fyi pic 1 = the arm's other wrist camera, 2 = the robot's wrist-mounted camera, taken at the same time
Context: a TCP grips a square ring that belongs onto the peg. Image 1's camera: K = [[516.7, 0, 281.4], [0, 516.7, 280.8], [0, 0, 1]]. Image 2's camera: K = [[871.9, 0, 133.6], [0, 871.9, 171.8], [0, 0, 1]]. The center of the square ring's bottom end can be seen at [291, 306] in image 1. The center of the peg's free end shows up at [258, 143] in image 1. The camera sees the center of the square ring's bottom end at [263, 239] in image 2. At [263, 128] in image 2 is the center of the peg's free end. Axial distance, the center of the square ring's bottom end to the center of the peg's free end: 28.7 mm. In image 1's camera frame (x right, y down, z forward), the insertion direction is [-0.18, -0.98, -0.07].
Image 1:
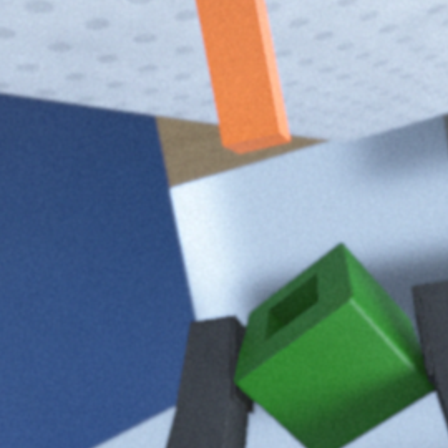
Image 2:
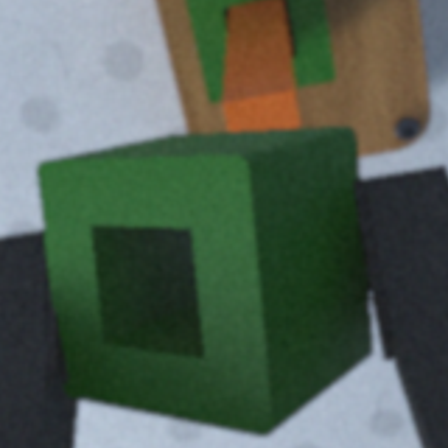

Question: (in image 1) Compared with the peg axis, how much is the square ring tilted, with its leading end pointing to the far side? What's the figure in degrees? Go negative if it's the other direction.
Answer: -16
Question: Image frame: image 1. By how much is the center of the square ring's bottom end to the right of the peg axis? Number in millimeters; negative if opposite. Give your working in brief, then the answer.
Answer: Leading end at [291, 306], peg at [258, 143]
Gap along the axis ≈ 28.7 mm
Pushed straight on, it lands at [260, 142]
Its miss has a component of 2.9 px right
Scale that way ≈ 5.82 px/mm
Offset = 2.9 / 5.82 = 0.5 mm
Answer: +0.5
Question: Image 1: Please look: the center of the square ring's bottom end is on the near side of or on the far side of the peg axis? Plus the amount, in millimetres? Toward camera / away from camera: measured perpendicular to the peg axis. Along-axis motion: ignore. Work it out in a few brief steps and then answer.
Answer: Image 1: leading end at [291, 306], peg at [258, 143]
Image 2: leading end at [263, 239], peg at [263, 128]
Let g be the gap along the axis, d the offset away from image 1's camera, and s the offset to the right in image 1
s ≈ 0.5 mm
In image 1 it looks 28.0 mm out along the axis: 0.98 g + 0.19 d = 28.0
In image 2 it looks 12.3 mm out along the axis: 0.4 g - 0.91 d - 0.06 s = 12.3
Solving: g = 28.7 mm, d = -0.9 mm
Answer: 0.9 mm to the near side
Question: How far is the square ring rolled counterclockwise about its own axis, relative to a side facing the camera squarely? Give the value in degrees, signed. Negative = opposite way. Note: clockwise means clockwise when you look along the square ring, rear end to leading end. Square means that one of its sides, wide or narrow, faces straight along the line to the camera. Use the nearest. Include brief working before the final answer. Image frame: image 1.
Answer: Across its leading end, its midline runs from [240, 344] to [346, 264]
Square to the camera, that would run from [240, 354] to [342, 257]
So it's rolled about 19° counterclockwise
Answer: +19
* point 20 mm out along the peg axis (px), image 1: [279, 257]
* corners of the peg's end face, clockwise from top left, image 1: [223, 145], [279, 132], [290, 141], [239, 153]
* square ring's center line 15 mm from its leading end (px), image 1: [344, 361]
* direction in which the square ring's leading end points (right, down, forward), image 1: [-0.66, -0.70, -0.29]
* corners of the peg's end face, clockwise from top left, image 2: [222, 103], [292, 90], [304, 153], [236, 165]
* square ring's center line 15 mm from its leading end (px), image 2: [186, 272]
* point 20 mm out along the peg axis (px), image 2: [266, 196]
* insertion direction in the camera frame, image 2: [0.12, -0.45, 0.89]
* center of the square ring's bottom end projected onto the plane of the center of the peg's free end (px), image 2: [260, 134]
